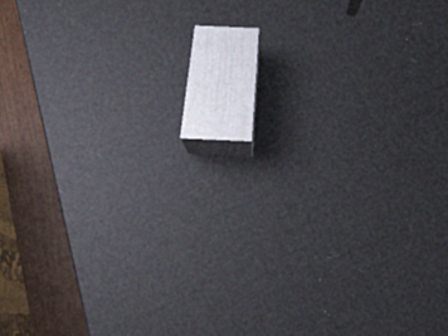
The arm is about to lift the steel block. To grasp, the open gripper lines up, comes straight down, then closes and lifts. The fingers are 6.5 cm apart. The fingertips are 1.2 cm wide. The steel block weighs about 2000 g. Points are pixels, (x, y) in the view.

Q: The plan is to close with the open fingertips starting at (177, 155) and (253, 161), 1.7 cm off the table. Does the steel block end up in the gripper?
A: No
